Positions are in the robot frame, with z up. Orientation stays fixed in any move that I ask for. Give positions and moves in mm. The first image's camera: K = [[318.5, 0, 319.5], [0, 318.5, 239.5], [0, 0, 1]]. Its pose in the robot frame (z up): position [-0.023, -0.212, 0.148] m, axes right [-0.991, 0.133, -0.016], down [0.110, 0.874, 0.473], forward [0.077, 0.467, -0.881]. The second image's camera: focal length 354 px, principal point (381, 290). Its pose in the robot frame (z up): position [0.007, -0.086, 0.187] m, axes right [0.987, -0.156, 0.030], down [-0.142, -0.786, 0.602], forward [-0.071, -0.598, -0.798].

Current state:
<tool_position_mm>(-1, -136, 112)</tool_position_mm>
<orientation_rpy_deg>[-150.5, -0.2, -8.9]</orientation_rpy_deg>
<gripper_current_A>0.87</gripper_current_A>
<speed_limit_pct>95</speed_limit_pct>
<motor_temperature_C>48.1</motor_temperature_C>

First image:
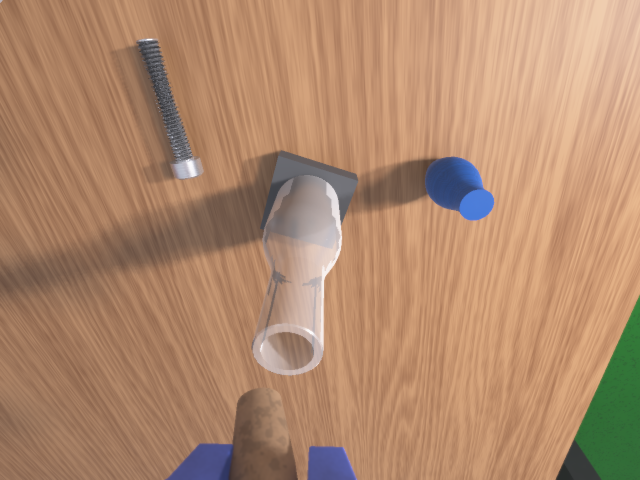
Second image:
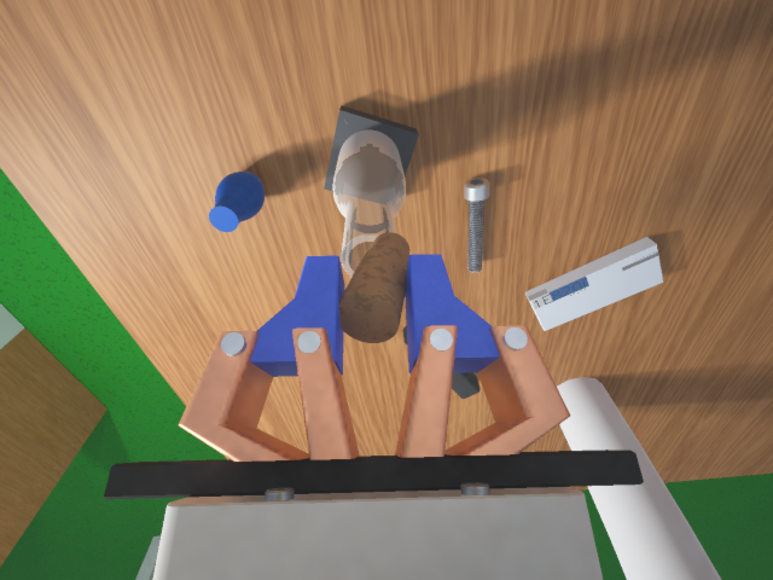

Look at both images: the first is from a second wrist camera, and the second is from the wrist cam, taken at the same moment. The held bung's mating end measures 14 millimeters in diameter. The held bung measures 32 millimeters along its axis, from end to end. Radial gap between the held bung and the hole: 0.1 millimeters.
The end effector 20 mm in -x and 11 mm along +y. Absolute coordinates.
(-21, -125, 112)

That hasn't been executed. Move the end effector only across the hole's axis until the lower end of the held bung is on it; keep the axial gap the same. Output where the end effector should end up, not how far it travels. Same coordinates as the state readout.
(-9, -144, 112)

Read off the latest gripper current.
0.87 A
